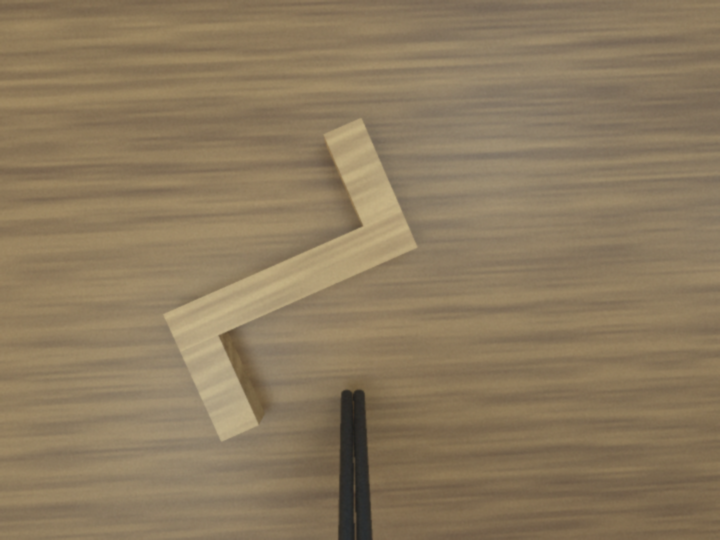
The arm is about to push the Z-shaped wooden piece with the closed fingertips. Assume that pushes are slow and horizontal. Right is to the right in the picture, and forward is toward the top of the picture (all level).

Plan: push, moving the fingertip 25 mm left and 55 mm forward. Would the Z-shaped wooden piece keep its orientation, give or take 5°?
Yes

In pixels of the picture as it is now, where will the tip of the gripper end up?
(283, 257)

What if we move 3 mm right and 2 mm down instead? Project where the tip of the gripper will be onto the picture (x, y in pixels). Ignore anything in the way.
(360, 407)
